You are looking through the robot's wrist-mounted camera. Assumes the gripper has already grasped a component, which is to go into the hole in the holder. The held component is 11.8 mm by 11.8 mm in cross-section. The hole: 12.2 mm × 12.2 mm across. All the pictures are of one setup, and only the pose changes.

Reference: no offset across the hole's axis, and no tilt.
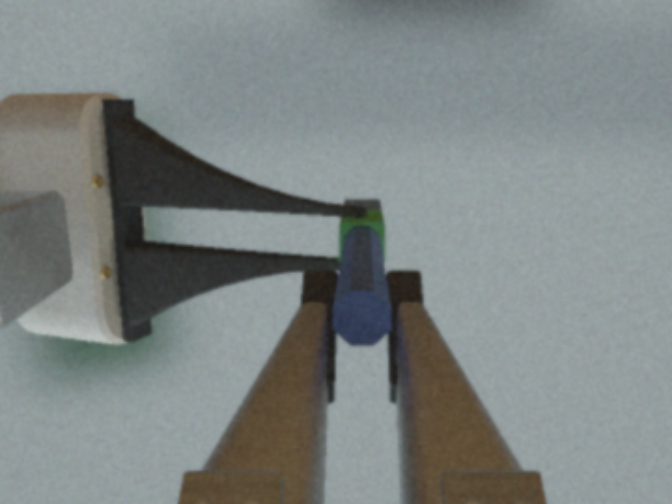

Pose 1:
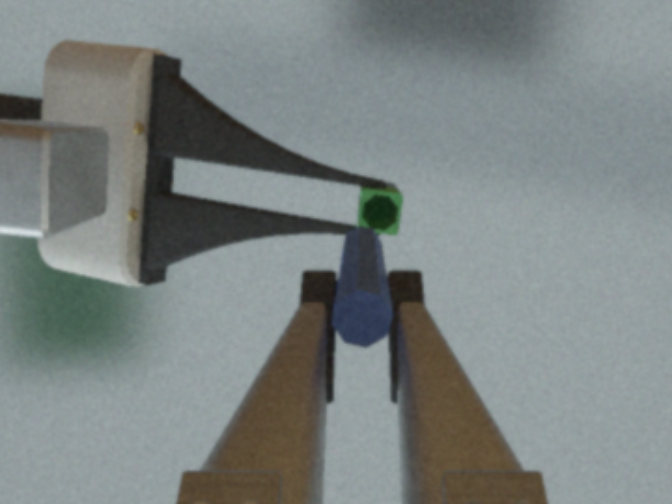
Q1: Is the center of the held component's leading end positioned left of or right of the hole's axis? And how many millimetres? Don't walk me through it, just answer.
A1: left, 6.3 mm
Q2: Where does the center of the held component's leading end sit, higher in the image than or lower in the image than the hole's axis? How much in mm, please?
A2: lower, 8.1 mm
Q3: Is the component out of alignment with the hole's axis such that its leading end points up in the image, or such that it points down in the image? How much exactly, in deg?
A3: up, 2°

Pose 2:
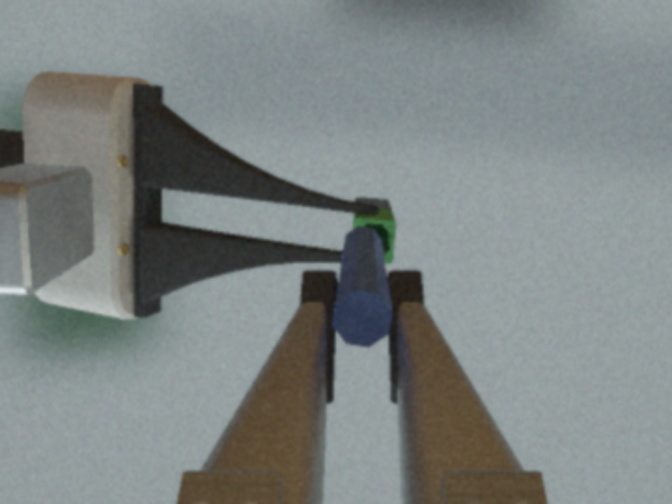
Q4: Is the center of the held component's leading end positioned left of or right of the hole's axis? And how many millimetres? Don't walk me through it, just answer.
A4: left, 3.8 mm
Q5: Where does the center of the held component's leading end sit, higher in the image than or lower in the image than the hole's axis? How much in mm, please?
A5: higher, 1.2 mm
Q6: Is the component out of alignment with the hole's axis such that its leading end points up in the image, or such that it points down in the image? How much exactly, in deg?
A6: 0°

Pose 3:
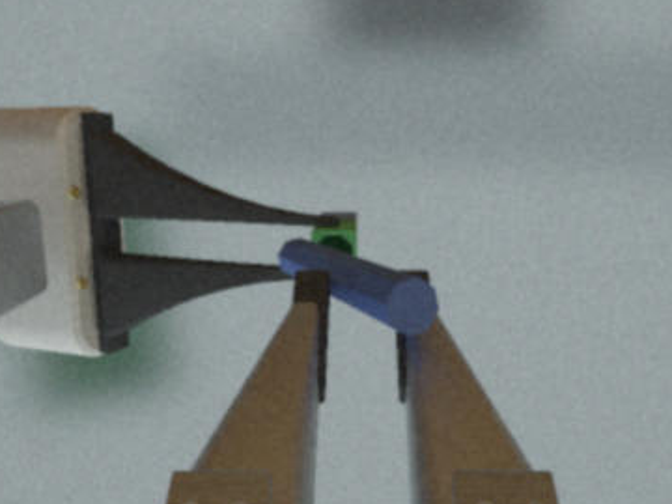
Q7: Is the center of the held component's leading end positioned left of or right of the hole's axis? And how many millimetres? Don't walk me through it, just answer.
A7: left, 11.4 mm
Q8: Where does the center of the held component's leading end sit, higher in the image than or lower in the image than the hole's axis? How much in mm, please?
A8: lower, 0.4 mm
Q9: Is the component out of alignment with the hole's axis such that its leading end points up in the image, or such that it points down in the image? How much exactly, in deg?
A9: down, 2°

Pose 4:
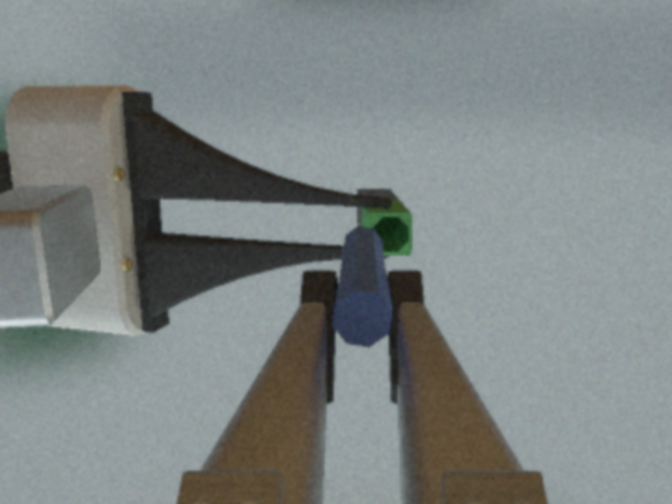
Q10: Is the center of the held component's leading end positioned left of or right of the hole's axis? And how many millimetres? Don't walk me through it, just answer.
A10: left, 10.2 mm
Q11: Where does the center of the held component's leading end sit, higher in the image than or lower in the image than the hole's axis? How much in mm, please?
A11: lower, 1.4 mm
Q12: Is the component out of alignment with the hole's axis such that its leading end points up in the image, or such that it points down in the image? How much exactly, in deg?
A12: down, 1°
